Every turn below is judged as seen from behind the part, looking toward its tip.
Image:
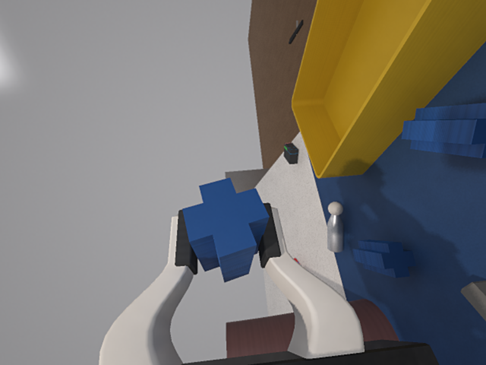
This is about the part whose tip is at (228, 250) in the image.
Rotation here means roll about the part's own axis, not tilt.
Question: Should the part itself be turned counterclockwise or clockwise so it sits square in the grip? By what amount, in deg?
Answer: 13 deg clockwise
